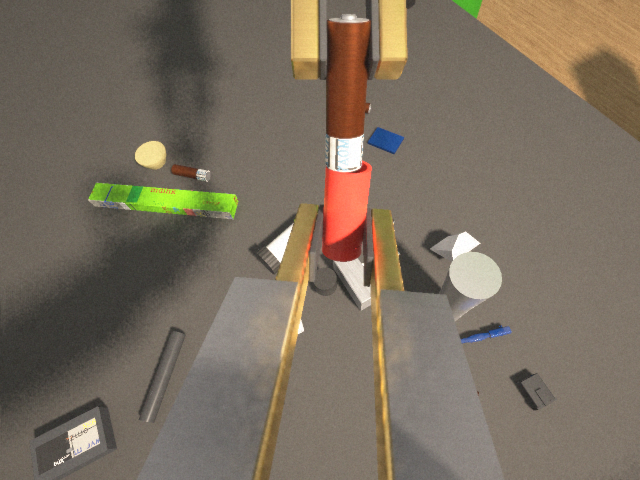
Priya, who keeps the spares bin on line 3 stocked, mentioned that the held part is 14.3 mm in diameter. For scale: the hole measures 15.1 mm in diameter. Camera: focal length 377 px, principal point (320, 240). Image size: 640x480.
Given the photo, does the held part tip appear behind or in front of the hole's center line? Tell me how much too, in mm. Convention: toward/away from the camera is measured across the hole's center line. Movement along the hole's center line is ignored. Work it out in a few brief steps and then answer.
Tip at (343, 164), hole at (348, 166)
Gap along the axis ≈ 0.6 mm
Pushed straight in, it lands at (343, 166)
Its miss has a component of 0.5 px toward the viewer
Scale that way ≈ 0.93 px/mm
Offset = 0.5 / 0.93 = 0.5 mm
Answer: In front, 0.5 mm

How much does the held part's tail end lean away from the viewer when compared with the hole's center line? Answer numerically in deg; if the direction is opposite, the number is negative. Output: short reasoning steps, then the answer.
If it were straight, the held part would be seen about 69° from end-on
It's seen about 66° from end-on
Its tail end leans 69 - 66 = 3° toward the viewer, so its tip points away from the viewer
Answer: -3

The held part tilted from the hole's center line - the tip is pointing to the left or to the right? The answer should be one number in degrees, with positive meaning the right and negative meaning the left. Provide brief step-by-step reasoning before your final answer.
Tip at (343, 164)
50 mm back along its center line: (348, 19)
If it were straight, that would be at (354, 19)
The difference has a component of 5.7 px to the left
At about 3.1 px/mm, that's 5.7 / 3.1 = 1.8 mm
Its tail end leans asin(1.8 / 50) = 2° that way, so its tip points to the right
Answer: 2
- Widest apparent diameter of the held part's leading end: 36 px
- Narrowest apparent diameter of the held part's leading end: 15 px
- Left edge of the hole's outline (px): (329, 164)
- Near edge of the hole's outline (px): (348, 173)
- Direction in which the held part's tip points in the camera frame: [0.00, 0.81, 0.58]
